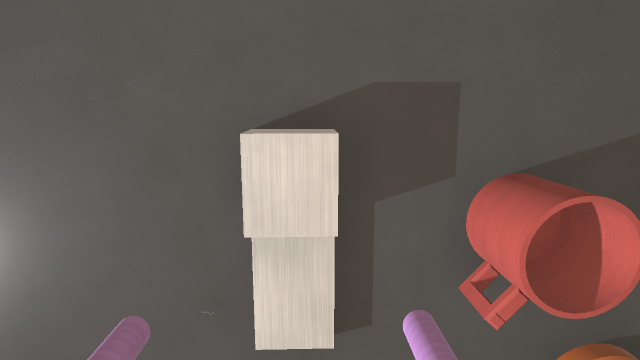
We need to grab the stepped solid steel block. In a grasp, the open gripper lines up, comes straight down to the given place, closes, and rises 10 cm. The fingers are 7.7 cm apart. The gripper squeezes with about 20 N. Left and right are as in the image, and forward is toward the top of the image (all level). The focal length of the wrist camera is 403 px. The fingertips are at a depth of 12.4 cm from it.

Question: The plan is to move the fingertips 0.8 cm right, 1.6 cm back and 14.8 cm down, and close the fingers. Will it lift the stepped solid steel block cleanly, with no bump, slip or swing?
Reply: No.

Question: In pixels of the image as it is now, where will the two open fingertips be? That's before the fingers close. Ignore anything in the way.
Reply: [248, 231] and [362, 229]
